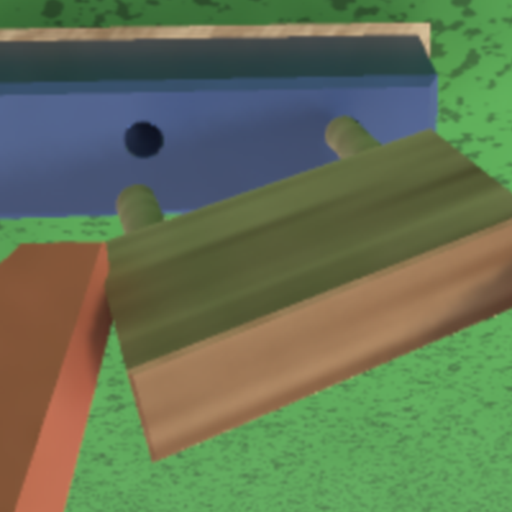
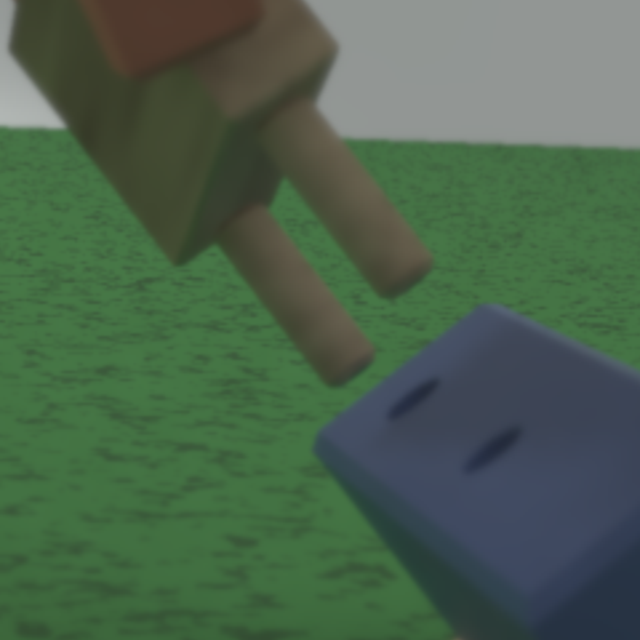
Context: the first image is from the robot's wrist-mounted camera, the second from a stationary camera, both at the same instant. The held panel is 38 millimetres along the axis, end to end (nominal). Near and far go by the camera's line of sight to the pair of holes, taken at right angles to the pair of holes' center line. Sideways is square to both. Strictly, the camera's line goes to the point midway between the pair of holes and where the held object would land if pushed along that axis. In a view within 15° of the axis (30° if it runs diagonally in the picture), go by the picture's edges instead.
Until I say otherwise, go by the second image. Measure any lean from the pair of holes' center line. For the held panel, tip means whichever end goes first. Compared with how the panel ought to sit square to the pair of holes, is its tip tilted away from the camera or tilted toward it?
Toward it

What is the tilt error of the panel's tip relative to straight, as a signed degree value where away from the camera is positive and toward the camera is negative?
-19°
